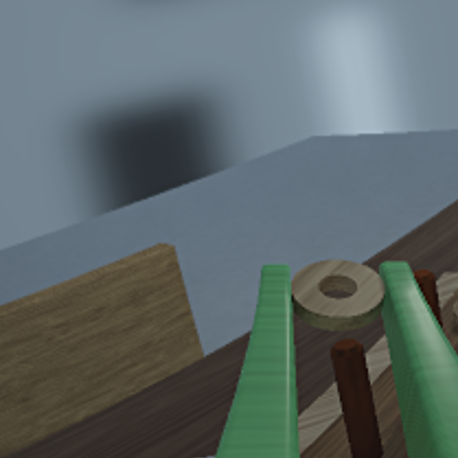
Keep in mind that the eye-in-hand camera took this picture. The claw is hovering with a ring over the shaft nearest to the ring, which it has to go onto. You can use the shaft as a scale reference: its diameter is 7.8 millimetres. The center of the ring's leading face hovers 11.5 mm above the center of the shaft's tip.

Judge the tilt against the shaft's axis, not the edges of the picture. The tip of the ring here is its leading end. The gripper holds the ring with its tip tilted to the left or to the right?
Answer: The tip is tilted to the left.
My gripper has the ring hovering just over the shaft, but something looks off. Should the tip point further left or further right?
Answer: Further right.
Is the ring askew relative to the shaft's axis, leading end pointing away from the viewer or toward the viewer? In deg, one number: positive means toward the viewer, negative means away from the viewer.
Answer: -16
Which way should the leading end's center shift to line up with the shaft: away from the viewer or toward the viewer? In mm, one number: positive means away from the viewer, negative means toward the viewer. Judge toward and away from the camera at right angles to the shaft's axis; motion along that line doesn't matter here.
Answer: 1
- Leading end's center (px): (336, 301)
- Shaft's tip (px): (345, 344)
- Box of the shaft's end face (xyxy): [334, 338, 356, 349]
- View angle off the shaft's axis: 61°
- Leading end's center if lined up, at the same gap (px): (336, 300)
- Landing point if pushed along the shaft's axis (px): (345, 345)
